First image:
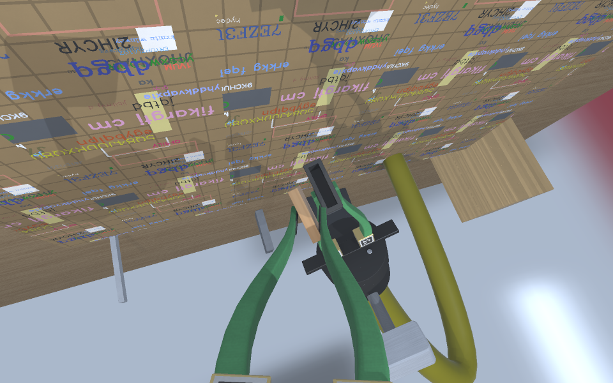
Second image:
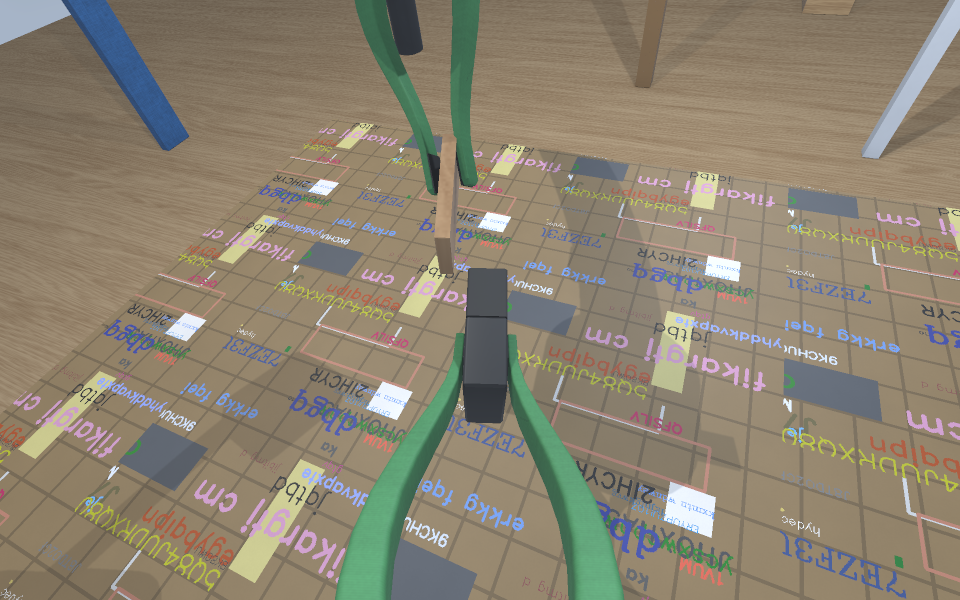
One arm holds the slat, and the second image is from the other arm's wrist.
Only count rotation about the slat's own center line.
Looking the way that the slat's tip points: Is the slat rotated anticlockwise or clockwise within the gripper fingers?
Anticlockwise

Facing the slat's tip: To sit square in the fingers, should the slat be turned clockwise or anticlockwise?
Anticlockwise

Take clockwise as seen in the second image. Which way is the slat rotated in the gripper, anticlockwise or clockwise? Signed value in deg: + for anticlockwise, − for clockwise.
-29
